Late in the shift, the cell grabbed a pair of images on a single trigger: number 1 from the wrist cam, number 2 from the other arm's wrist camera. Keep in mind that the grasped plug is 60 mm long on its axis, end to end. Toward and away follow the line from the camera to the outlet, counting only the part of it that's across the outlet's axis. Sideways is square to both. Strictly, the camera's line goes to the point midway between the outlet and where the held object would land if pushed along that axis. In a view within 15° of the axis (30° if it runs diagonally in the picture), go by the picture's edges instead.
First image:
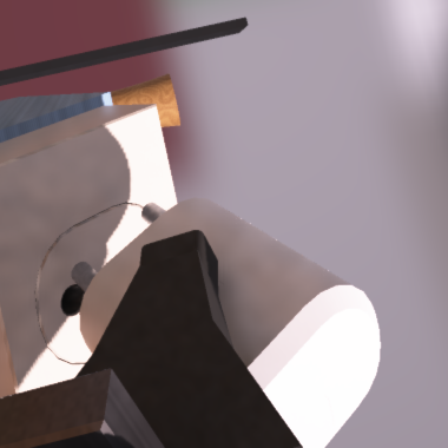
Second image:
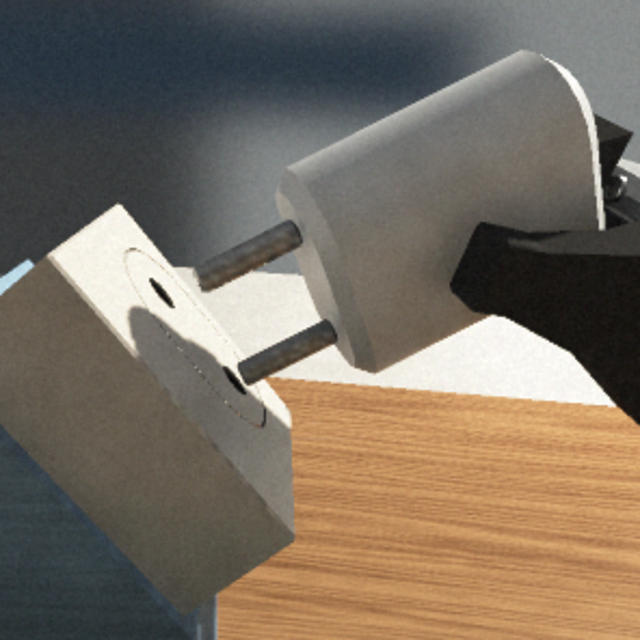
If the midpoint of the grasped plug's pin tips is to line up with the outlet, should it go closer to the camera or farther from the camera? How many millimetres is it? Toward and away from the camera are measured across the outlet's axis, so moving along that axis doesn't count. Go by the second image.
9.6 mm farther
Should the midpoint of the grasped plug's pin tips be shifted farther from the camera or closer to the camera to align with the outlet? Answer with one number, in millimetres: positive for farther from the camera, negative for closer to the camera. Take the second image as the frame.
9.6
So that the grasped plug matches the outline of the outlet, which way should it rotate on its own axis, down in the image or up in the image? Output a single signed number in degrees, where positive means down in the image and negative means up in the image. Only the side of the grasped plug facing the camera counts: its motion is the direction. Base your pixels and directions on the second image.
-22
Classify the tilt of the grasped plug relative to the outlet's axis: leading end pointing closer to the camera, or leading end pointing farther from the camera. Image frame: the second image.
closer
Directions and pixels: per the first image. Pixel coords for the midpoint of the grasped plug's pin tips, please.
(115, 240)
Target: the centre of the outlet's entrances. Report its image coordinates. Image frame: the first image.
(107, 279)
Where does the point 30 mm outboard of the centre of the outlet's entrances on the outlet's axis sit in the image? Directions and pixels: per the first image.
(205, 303)
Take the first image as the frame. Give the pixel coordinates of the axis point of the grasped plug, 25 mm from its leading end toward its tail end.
(178, 293)
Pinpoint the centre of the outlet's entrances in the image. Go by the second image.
(198, 337)
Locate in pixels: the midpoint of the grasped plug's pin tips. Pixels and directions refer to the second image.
(219, 331)
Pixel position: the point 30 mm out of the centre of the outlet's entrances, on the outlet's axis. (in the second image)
(343, 224)
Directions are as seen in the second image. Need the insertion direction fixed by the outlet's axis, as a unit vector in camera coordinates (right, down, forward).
[-0.78, 0.56, 0.26]
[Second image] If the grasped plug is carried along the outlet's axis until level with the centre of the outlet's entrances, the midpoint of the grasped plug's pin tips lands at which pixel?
(192, 352)
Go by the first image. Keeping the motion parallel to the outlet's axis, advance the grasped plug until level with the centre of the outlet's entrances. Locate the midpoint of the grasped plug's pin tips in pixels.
(99, 237)
